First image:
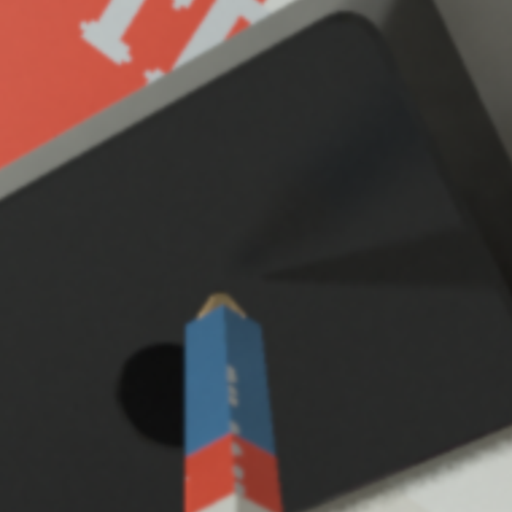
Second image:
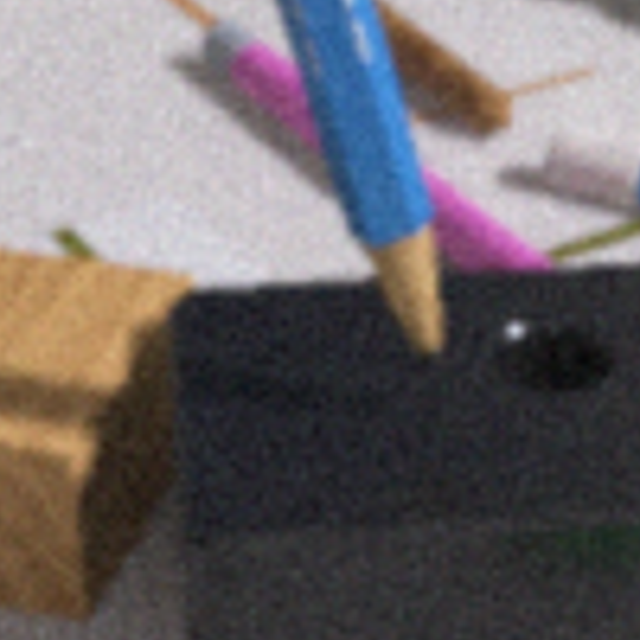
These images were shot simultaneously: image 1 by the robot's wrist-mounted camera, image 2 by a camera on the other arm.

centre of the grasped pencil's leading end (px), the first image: (219, 292)
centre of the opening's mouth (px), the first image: (171, 397)
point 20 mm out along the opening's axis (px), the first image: (121, 478)
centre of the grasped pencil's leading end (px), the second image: (439, 381)
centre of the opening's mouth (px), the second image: (551, 356)
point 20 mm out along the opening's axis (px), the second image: (557, 175)
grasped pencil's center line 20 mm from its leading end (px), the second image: (383, 195)
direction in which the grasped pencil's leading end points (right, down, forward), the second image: [0.26, 0.84, 0.47]
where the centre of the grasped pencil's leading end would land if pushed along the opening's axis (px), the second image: (439, 413)
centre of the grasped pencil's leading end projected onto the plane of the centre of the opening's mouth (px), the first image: (227, 280)

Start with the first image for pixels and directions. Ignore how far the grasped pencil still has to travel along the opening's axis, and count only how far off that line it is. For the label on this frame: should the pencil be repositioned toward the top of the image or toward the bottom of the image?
Bottom

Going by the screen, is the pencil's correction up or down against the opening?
The correction is down on the screen.

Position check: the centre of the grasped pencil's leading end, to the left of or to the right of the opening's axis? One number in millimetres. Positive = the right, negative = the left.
5.6

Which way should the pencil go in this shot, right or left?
It should go left.

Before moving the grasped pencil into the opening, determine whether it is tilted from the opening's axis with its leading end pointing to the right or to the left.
left

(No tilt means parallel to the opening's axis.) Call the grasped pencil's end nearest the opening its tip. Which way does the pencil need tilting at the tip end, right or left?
Right

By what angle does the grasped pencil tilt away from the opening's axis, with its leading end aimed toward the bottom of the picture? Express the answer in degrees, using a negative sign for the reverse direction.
5

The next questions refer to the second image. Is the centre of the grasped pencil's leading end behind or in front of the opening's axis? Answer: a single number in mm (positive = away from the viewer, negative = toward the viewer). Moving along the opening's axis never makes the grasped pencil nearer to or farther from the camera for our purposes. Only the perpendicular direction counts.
-10.4
